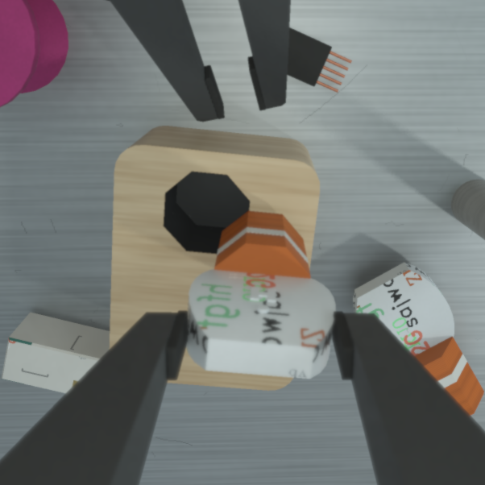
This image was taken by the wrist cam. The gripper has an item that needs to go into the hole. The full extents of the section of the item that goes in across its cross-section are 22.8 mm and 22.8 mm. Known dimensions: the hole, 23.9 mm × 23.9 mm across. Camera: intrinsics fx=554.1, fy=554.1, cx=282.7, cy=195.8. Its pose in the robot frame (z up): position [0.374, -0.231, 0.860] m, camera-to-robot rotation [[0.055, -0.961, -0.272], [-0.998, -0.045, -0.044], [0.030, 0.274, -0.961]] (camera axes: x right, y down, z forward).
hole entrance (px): [206, 213]
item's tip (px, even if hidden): [261, 249]
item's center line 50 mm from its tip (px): [260, 341]
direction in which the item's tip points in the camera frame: [-0.03, -0.27, 0.96]
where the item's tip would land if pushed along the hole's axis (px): [261, 246]
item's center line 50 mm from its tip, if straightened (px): [259, 341]
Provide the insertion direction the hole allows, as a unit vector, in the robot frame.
[0.00, 0.00, -1.00]
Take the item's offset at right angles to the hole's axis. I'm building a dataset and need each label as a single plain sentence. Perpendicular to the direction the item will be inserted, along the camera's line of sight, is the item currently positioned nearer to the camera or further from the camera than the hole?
It is positioned further from the camera.
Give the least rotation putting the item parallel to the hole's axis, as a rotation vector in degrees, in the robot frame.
[0, 0, 0]
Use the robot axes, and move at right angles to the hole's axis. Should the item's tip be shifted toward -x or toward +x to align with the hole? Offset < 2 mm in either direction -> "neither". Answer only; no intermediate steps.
+x
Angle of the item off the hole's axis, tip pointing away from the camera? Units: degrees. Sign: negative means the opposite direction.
0
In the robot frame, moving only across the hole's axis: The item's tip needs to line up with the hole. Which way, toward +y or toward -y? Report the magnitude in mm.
+y, 16 mm
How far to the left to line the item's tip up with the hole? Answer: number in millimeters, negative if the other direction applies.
17
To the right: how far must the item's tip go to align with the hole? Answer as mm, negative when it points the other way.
-17
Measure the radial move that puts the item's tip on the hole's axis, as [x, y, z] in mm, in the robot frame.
[9.1, 15.9, 0.0]
